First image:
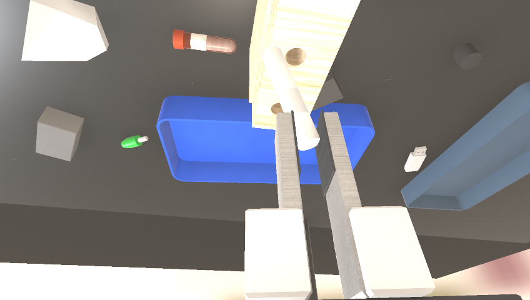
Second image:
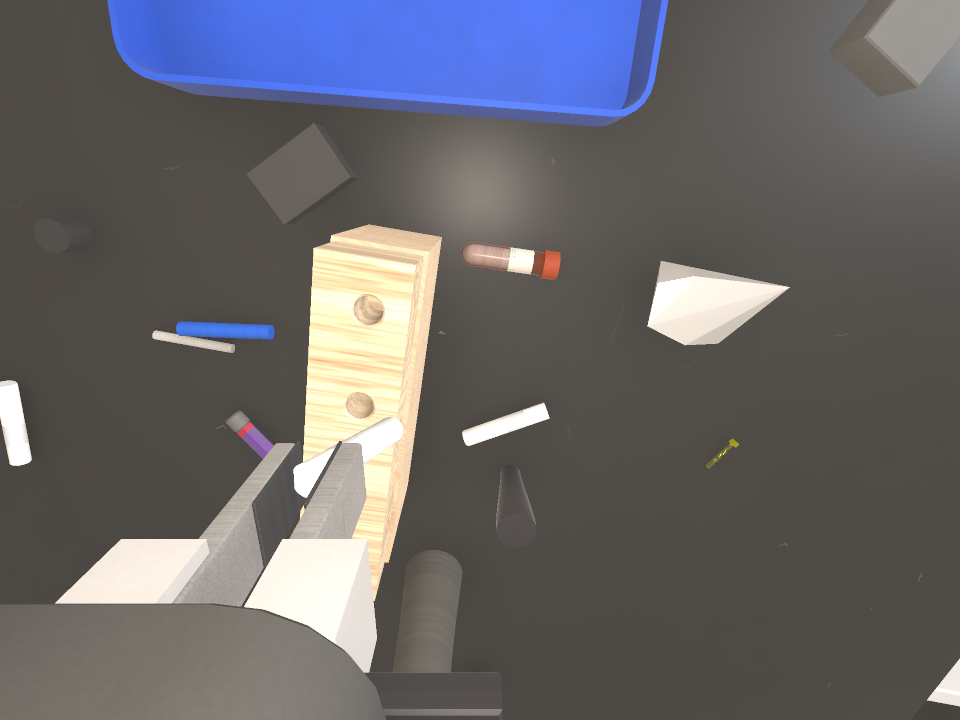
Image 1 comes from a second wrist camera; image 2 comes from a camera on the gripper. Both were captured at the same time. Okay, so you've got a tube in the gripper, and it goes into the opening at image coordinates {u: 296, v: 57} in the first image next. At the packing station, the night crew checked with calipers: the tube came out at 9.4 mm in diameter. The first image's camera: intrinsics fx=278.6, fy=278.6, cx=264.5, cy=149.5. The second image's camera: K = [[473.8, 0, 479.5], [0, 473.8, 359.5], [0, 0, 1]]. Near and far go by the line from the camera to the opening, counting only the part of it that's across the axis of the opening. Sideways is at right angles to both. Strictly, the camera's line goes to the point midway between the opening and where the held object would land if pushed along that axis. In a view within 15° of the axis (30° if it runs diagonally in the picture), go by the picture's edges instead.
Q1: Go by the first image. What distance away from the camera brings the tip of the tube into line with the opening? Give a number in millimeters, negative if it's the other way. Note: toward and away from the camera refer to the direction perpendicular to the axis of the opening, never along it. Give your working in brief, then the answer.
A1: The first image: leading end at (271, 53), opening at (296, 57)
The second image: leading end at (392, 429), opening at (359, 407)
Let g be the gap along the axis, d the offset away from the first image's camera, and s the offset to the right in the first image
s ≈ -11.5 mm
In the first image it looks -4.2 mm out along the axis: 0.58 g + 0.81 d + 0.06 s = -4.2
In the second image it looks 1.5 mm out along the axis: 0.48 g - 0.66 d + 0.57 s = 1.5
Solving: g = 5.5 mm, d = -8.2 mm
Final answer: 8.2
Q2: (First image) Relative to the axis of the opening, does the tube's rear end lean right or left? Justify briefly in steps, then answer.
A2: Leading end at (271, 53)
30 mm back along its center line: (293, 105)
If it were straight, that would be at (274, 97)
The difference has a component of 17.2 px right
At about 2.44 px/mm, that's 17.2 / 2.44 = 7.0 mm
Its rear end leans asin(7.0 / 30) = 13° that way, so its leading end points left
Final answer: Right
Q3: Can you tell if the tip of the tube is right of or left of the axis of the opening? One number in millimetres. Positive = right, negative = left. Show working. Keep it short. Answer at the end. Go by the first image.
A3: Leading end at (271, 53), opening at (296, 57)
Gap along the axis ≈ 5.5 mm
Pushed straight in, it lands at (270, 46)
Its miss has a component of 23.8 px left
Scale that way ≈ 2.07 px/mm
Offset = 23.8 / 2.07 = 11.5 mm
Final answer: -11.5
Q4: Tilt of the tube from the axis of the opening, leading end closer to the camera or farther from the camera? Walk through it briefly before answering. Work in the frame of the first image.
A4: Leading end at (271, 53)
30 mm back along its center line: (293, 105)
If it were straight, that would be at (274, 97)
The difference has a component of 12.8 px farther from the camera
At about 1.79 px/mm, that's 12.8 / 1.79 = 7.2 mm
Its rear end leans asin(7.2 / 30) = 14° that way, so its leading end points closer to the camera
Final answer: Closer
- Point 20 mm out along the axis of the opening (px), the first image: (300, 84)
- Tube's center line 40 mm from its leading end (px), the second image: (327, 468)
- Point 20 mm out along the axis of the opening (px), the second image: (344, 433)
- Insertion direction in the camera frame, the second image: [0.00, -0.33, 0.94]
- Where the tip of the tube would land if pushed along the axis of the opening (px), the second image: (394, 422)
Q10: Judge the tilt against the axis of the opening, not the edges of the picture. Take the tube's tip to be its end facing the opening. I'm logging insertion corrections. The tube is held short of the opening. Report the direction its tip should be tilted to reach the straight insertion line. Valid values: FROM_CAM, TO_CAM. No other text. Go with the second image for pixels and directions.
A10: TO_CAM
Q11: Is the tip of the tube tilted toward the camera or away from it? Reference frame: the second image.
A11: away
